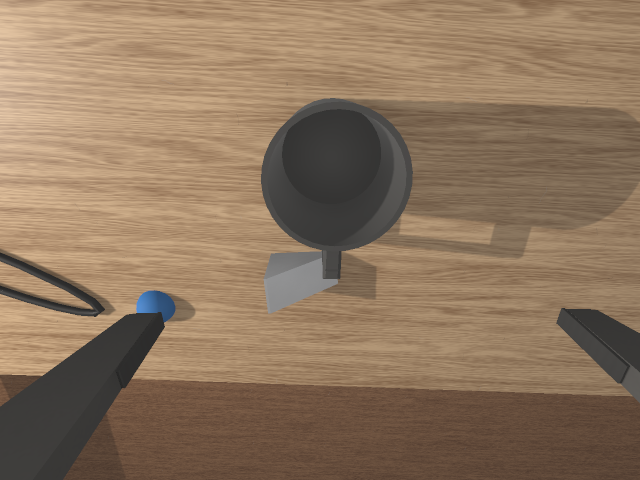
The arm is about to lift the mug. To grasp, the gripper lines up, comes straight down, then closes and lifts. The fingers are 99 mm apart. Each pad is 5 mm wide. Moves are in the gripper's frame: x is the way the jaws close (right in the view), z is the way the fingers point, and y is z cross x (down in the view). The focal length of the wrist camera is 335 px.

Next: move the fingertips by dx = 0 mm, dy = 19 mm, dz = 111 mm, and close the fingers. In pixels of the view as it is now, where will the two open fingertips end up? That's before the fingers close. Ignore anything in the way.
(251, 226) and (423, 224)

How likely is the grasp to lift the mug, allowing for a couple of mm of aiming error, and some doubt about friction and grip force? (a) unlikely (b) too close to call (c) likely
a

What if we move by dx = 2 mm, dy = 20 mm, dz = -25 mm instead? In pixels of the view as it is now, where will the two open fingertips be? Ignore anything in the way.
(139, 472) and (616, 468)

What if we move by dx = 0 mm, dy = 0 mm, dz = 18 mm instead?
(188, 281) and (519, 278)

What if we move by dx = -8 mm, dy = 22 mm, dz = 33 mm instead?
(189, 312) and (460, 309)

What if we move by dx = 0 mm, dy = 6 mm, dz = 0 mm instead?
(168, 338) and (551, 335)

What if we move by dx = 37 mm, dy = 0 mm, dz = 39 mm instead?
(314, 250) and (592, 247)

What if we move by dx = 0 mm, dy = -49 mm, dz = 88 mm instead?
(226, 98) and (457, 95)
